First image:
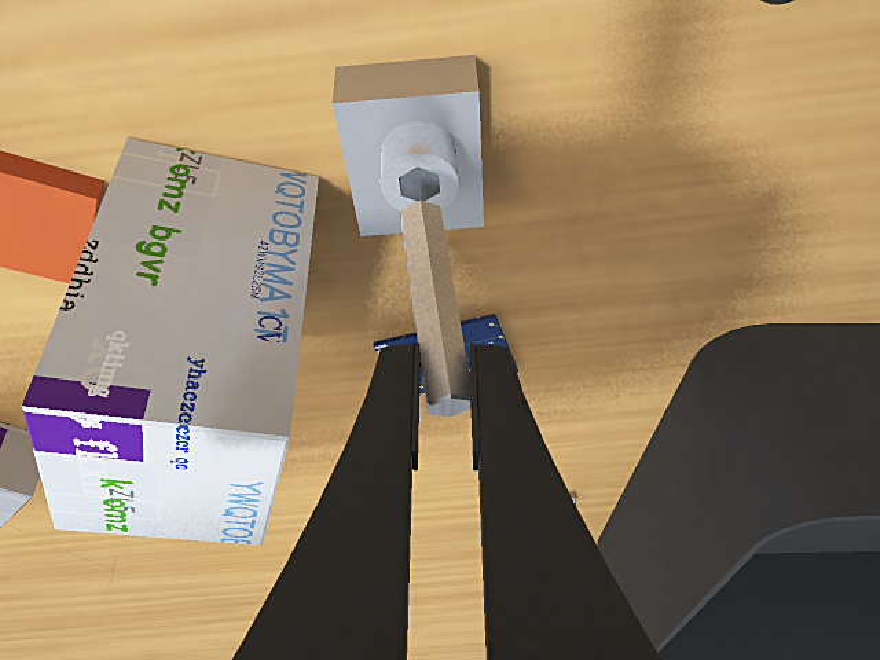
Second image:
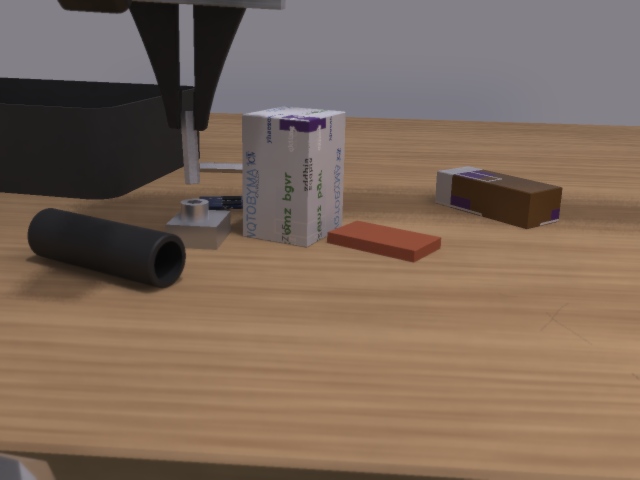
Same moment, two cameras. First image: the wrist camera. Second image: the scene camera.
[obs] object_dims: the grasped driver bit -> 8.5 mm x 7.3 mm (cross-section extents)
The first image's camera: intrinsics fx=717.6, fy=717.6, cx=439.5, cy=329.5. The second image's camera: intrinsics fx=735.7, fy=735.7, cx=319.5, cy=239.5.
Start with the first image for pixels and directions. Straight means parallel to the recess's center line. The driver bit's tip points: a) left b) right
a

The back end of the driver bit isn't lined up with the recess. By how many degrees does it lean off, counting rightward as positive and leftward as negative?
+6°

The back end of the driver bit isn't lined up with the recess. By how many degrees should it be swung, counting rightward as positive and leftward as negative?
-6°

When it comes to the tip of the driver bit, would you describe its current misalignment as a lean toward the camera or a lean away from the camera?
Toward

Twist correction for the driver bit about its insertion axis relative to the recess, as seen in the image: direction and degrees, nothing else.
counterclockwise 4°

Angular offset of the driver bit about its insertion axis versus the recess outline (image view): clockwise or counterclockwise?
clockwise

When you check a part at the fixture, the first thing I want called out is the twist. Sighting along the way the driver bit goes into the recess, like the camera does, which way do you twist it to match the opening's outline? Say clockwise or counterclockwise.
counterclockwise

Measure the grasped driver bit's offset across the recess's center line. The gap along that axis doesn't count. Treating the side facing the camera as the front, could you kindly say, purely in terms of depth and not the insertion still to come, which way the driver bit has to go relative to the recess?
Toward the back
